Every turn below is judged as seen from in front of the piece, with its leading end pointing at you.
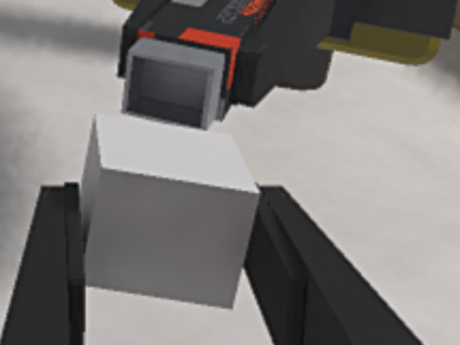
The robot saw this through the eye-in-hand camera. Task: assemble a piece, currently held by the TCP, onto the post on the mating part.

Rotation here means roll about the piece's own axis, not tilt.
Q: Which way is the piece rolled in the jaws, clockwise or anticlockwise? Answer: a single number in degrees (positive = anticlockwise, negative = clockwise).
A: +10
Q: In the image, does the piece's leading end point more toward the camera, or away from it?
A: Away
